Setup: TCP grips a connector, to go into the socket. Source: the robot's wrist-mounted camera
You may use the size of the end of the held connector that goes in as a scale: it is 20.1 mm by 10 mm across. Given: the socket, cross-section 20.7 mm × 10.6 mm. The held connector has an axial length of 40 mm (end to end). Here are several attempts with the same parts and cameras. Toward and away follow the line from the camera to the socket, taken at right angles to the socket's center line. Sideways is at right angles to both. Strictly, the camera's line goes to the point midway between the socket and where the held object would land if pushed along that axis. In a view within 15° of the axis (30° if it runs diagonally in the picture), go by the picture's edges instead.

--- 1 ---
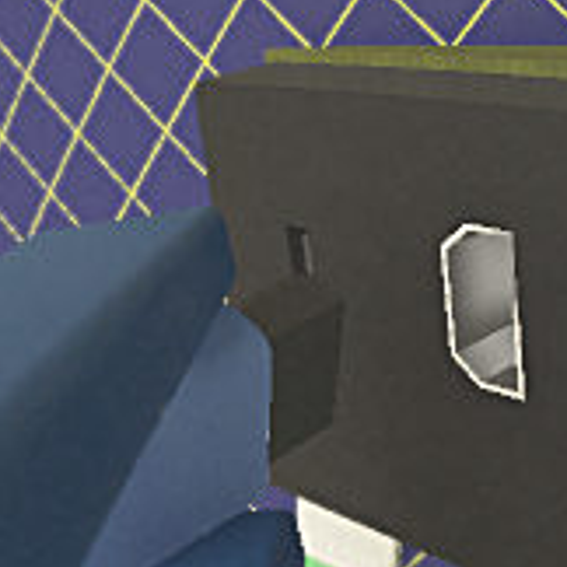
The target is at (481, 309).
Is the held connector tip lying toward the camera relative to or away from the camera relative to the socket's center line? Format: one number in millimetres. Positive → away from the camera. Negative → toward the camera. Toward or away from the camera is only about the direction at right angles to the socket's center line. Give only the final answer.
9

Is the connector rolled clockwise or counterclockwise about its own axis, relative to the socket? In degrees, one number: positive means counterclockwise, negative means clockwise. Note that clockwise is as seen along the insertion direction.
-21.5

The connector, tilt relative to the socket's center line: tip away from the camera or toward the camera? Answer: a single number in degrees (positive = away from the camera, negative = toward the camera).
-2.4

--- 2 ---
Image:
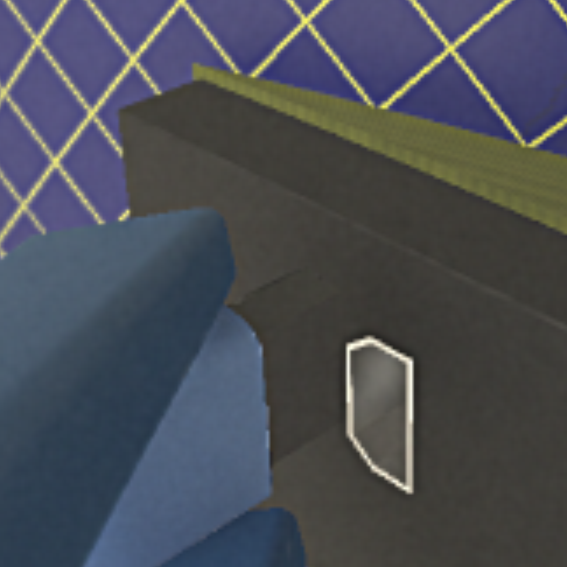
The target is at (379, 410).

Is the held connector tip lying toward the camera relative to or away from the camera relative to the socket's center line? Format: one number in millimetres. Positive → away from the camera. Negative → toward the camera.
-11

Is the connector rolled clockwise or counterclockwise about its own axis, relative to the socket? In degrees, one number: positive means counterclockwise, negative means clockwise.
-4.1

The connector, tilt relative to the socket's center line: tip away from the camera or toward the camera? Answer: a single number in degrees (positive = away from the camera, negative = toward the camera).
-3.6

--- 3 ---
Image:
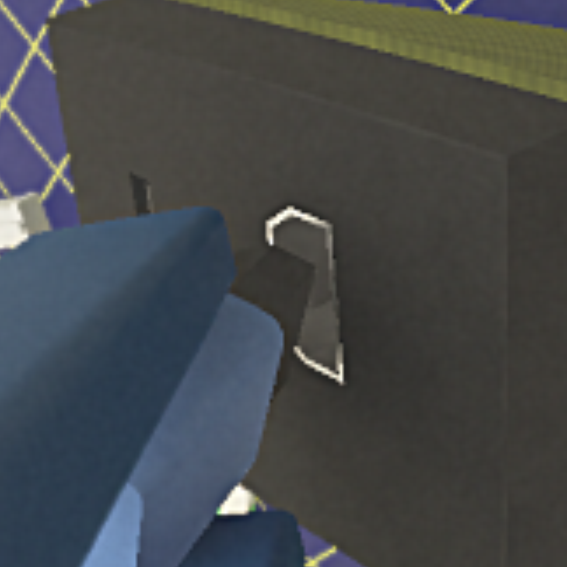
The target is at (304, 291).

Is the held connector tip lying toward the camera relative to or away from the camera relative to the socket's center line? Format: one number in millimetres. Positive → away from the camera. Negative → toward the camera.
2

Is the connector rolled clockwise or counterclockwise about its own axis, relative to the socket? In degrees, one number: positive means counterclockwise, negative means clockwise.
-21.3

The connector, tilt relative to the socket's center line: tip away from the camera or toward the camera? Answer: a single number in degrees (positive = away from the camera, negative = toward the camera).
13.3

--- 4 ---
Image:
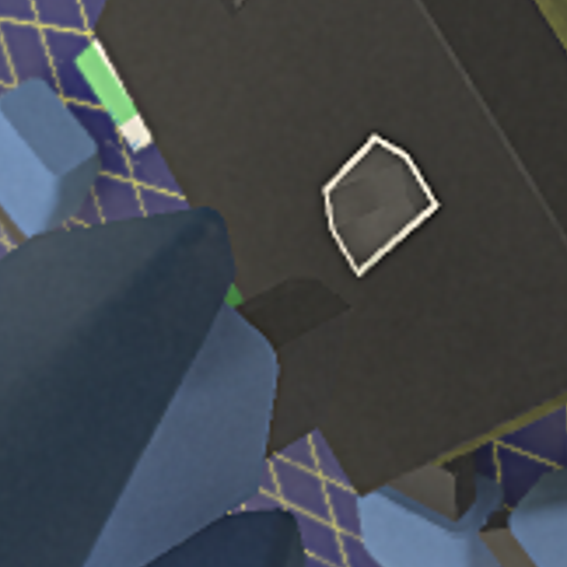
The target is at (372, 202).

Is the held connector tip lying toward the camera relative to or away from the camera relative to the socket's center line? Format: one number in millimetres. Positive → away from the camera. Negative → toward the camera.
3

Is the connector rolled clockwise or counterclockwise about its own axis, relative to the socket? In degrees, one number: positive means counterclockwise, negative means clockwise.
27.3

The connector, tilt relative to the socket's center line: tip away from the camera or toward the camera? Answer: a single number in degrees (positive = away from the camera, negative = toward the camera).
2.5

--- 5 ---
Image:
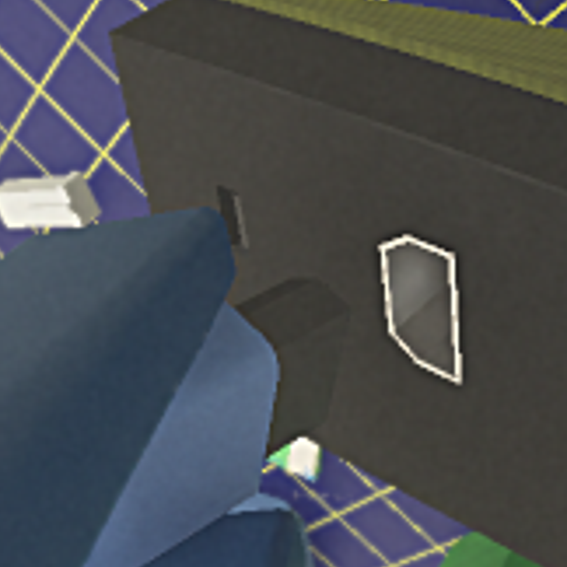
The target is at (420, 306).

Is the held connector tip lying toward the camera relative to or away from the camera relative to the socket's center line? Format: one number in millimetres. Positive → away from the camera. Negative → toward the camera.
-3

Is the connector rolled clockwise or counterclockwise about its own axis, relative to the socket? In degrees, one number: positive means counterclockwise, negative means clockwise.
-13.8
